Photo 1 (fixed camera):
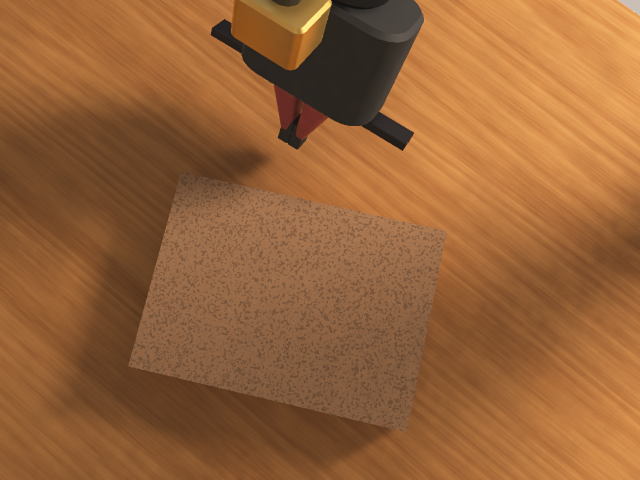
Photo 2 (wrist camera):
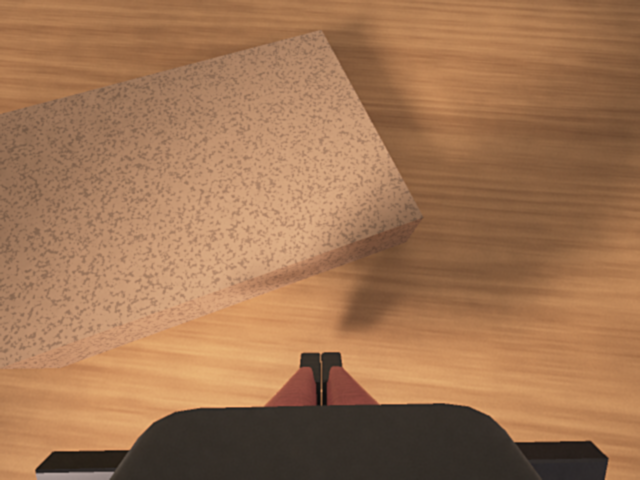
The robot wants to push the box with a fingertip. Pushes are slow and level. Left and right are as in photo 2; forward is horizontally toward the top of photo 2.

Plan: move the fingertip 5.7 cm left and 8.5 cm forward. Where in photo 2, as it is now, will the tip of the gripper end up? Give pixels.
[203, 176]

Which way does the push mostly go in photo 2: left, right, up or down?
up

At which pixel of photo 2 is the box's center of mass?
[205, 179]

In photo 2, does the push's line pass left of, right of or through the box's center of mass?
Through it

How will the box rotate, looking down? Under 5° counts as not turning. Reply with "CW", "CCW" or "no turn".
no turn
